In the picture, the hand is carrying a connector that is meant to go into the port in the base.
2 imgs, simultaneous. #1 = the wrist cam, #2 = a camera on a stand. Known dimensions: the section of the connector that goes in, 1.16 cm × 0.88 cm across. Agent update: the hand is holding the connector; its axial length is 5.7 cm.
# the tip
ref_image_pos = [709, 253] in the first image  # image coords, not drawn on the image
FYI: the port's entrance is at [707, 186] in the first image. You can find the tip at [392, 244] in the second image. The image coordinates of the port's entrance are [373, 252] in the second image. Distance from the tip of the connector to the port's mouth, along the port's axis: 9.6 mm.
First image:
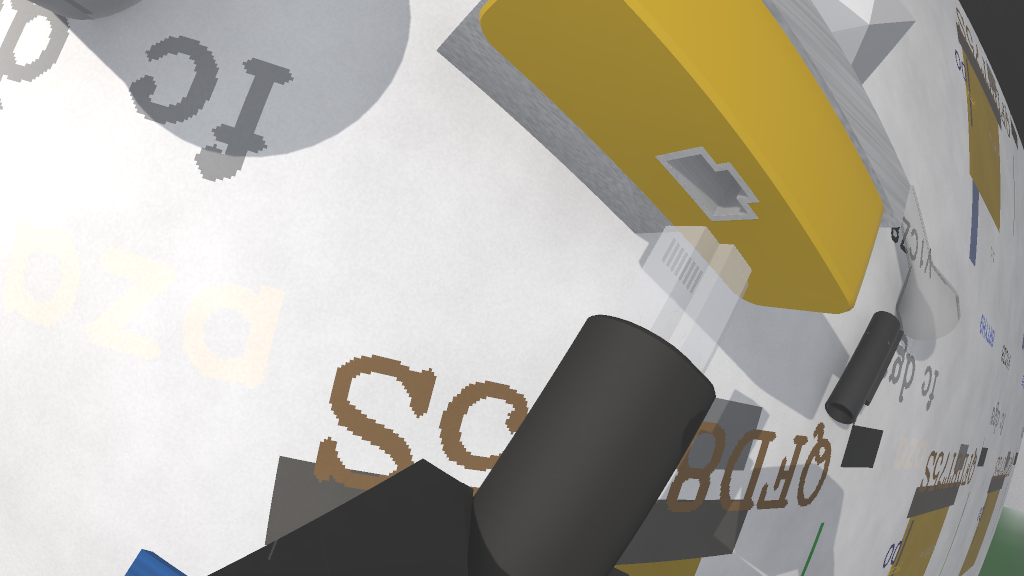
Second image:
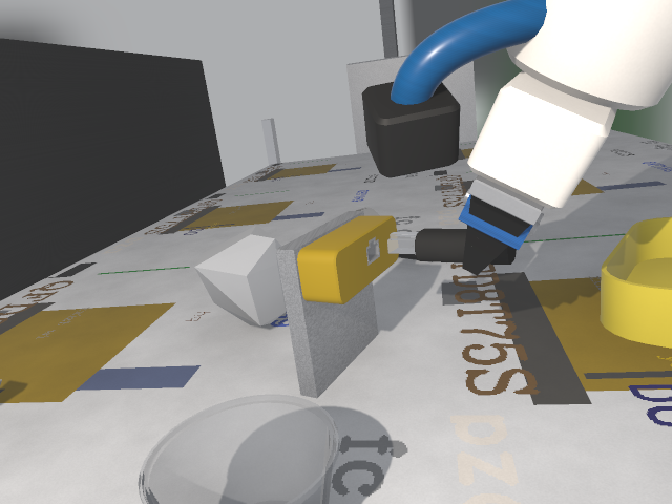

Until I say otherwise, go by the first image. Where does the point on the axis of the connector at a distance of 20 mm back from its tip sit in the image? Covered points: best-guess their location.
[634, 391]
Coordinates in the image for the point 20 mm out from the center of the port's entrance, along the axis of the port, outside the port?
[641, 308]
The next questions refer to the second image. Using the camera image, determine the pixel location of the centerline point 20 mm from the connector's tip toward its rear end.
[431, 244]
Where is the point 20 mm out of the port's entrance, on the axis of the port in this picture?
[411, 253]
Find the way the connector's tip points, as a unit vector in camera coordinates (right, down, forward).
[-0.87, -0.03, 0.50]
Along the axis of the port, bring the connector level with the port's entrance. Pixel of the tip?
[374, 243]
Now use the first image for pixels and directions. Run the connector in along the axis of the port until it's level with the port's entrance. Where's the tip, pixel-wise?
[737, 197]
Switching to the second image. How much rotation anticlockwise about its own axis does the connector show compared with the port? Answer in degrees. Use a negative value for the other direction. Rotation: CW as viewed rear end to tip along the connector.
-3.9
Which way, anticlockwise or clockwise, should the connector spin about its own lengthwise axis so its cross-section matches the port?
Anticlockwise
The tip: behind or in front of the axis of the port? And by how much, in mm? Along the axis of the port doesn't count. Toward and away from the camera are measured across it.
1 mm behind
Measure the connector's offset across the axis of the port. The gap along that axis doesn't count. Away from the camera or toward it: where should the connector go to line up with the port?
Toward it
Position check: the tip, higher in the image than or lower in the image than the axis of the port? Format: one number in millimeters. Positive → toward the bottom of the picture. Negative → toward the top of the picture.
-4
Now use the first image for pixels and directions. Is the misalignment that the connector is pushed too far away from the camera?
No
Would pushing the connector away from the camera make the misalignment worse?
No
